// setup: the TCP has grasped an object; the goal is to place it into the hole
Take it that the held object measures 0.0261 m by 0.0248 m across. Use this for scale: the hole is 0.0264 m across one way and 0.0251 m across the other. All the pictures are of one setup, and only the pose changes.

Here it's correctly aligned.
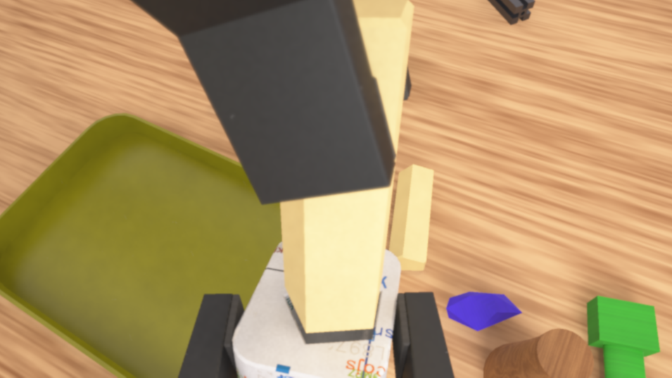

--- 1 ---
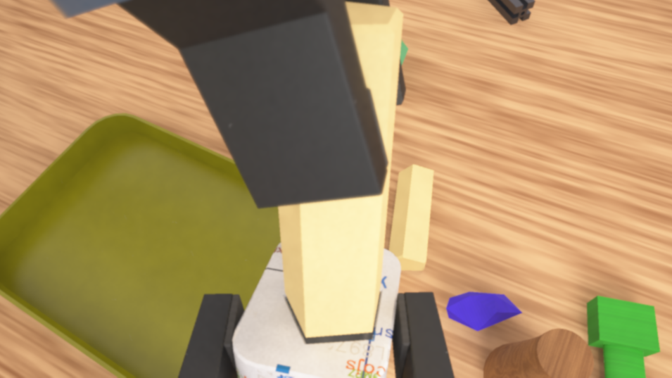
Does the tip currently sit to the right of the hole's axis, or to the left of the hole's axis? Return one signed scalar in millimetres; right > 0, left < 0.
0.0
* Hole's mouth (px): (334, 305)
